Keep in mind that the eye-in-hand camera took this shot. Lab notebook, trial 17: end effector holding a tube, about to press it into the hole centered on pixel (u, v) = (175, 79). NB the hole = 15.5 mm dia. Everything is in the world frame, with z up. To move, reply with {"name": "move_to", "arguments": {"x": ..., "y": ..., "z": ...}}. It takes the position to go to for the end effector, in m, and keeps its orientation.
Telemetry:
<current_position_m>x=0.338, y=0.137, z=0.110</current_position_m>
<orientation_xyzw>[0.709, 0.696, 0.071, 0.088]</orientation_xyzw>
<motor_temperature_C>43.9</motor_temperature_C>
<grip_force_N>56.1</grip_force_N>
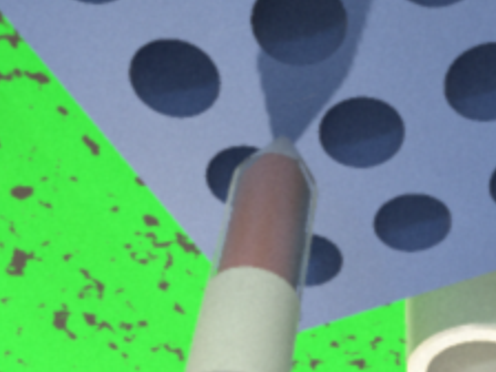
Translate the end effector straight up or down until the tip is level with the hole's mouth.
{"name": "move_to", "arguments": {"x": 0.338, "y": 0.137, "z": 0.110}}
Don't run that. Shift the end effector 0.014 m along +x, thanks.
{"name": "move_to", "arguments": {"x": 0.352, "y": 0.137, "z": 0.110}}
